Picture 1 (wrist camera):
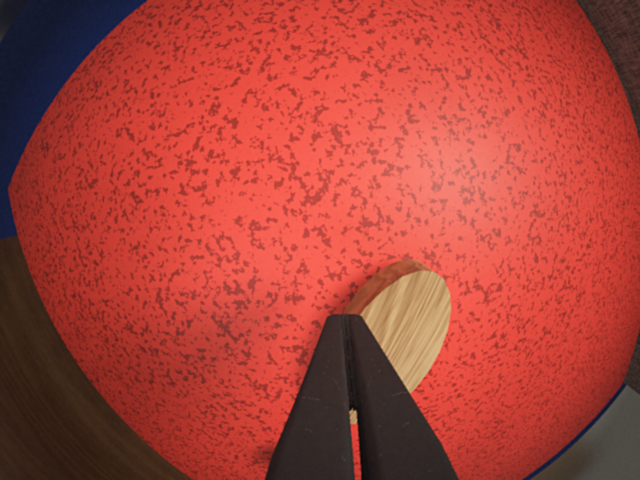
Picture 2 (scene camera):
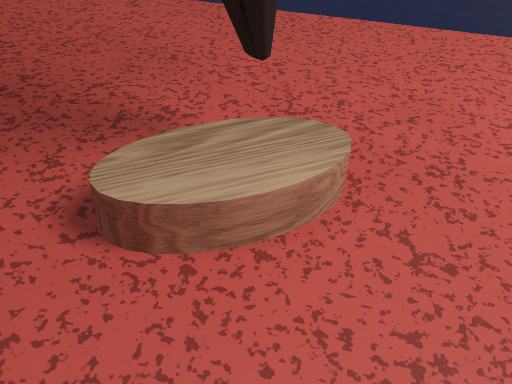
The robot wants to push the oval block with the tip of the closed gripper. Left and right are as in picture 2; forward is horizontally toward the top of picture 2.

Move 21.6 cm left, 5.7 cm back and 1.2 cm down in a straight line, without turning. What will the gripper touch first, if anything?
Nothing
